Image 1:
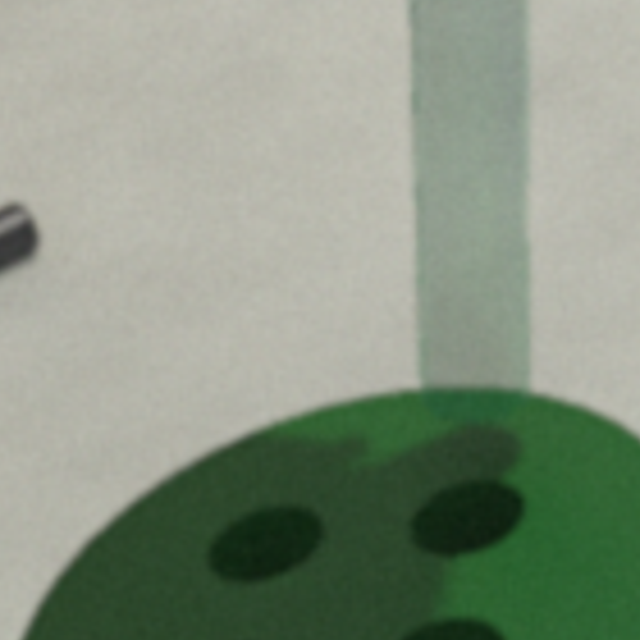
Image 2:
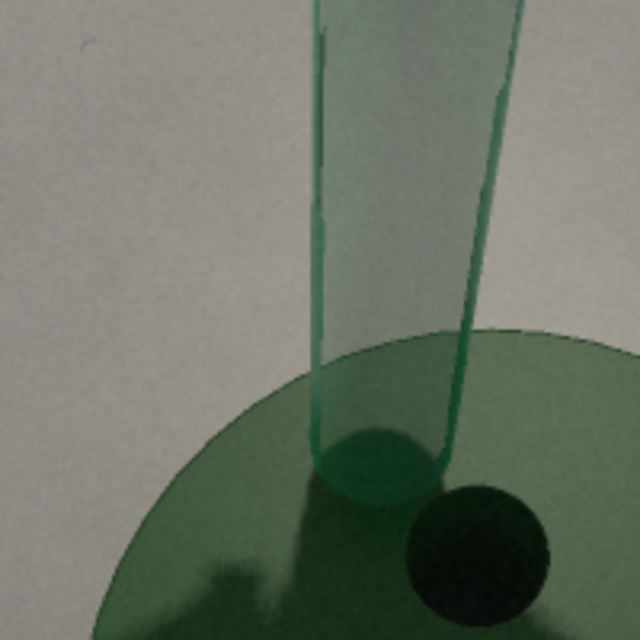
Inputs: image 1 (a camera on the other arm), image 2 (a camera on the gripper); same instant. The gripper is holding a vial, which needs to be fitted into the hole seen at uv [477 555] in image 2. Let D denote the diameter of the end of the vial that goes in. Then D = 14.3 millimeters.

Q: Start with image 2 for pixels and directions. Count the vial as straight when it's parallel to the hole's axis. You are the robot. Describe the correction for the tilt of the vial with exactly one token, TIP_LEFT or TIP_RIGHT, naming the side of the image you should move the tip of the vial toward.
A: TIP_RIGHT

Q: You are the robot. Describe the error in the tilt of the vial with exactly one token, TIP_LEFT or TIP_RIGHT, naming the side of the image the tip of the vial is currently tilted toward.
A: TIP_LEFT

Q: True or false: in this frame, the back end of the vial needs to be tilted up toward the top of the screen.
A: False

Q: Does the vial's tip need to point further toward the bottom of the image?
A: No

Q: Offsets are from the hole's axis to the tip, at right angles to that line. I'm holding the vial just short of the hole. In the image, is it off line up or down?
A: up

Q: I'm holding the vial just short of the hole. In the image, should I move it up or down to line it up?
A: down

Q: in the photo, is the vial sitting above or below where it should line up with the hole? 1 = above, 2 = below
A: 1

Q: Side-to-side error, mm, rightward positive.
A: -10 mm

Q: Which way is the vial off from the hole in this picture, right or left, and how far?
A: Left, 10 mm

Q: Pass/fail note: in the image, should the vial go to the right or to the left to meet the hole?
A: To the right
